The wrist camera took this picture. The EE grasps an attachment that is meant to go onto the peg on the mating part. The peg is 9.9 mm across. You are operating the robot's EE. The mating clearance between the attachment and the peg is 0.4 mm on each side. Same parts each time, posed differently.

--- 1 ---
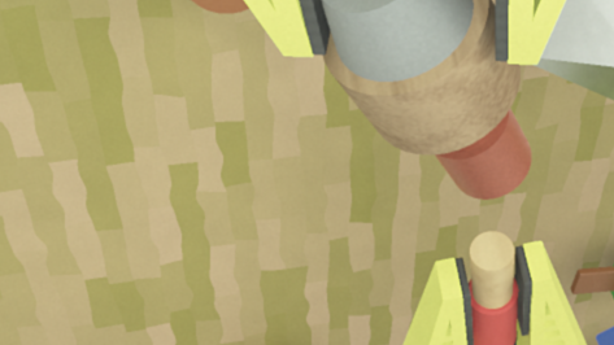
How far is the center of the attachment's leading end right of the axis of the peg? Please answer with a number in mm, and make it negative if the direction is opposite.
0.2
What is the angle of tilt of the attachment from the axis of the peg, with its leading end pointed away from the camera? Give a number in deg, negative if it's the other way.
4
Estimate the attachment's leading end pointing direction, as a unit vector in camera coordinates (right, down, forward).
[0.24, 0.49, 0.84]

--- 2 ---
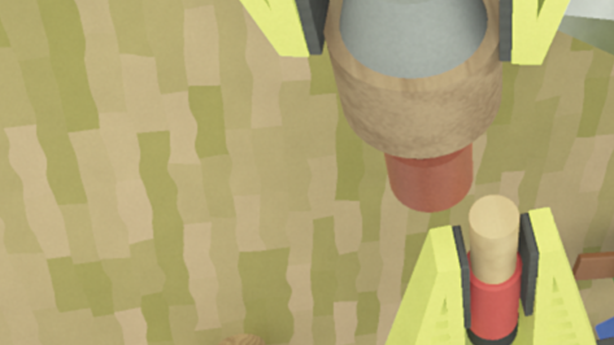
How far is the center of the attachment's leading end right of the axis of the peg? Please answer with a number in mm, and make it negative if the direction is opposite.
-12.0
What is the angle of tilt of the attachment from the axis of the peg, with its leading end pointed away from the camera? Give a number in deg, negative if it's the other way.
1
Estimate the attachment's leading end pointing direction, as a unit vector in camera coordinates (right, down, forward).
[-0.05, 0.55, 0.83]

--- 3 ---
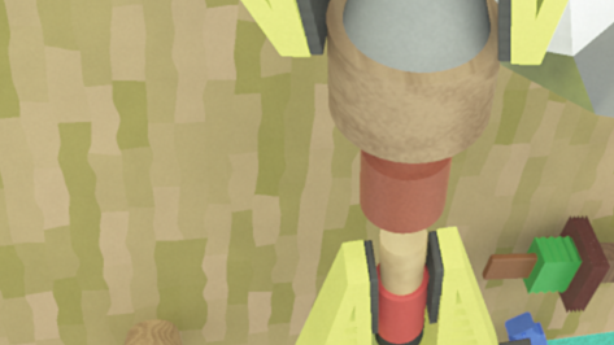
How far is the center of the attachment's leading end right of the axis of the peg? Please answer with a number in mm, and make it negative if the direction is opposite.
-0.5
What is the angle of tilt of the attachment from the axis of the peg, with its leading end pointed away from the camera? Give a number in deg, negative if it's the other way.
-7
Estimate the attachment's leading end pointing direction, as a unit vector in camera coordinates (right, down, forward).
[-0.16, 0.64, 0.75]

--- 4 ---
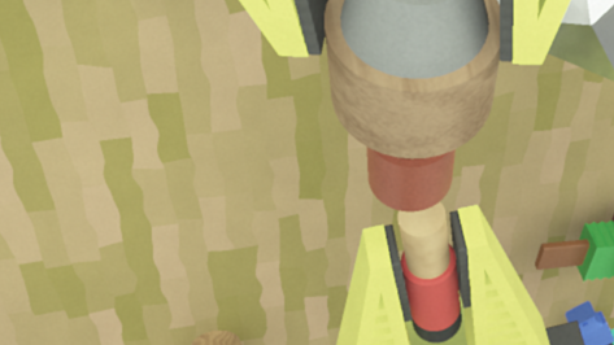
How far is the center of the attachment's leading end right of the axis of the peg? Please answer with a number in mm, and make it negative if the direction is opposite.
-1.0
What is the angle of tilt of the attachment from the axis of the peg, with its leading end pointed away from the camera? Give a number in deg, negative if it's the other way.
2
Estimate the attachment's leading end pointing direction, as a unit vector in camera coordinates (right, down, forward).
[-0.14, 0.55, 0.83]

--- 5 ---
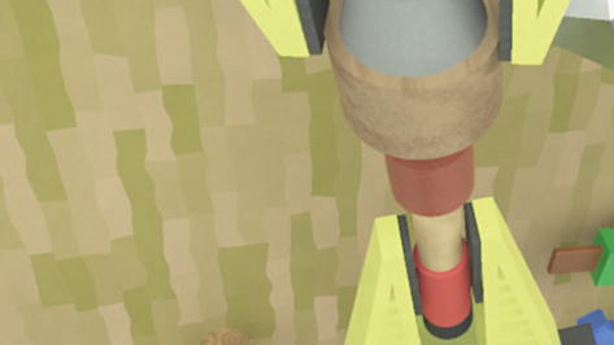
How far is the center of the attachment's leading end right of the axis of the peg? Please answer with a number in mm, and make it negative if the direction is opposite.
0.0
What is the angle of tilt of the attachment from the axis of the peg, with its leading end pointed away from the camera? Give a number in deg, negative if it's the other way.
0
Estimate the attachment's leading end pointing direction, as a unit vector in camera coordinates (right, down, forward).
[-0.04, 0.57, 0.82]

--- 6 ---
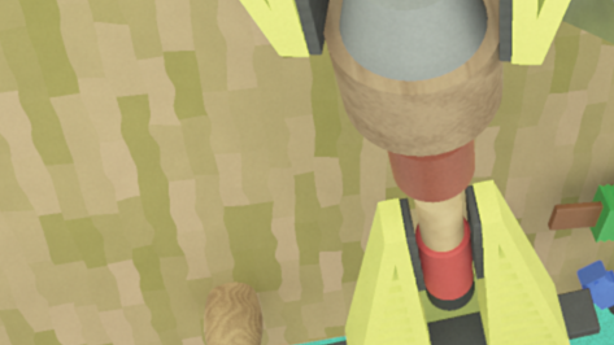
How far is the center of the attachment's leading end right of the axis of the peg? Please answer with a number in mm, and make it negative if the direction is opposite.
0.1
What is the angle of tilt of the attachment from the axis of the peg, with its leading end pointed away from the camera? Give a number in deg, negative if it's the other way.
0
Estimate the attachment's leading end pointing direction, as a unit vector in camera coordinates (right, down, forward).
[-0.04, 0.51, 0.86]
